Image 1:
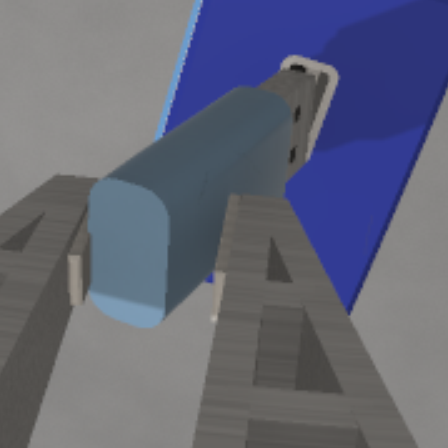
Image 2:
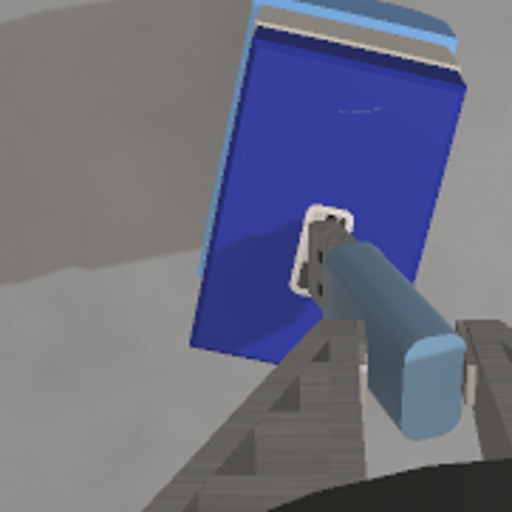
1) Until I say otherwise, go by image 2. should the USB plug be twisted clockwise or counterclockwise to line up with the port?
clockwise
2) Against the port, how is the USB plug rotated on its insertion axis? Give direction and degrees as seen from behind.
Anticlockwise 13°
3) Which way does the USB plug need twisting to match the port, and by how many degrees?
Clockwise, 13°
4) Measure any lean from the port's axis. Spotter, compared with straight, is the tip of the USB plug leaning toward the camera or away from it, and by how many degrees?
Toward the camera, 5°
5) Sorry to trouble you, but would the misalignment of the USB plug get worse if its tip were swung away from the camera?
No
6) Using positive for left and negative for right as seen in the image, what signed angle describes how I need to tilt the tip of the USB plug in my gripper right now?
-20°
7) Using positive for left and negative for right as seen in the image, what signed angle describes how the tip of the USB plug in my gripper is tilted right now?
20°
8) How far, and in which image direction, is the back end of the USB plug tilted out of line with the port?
20° to the right
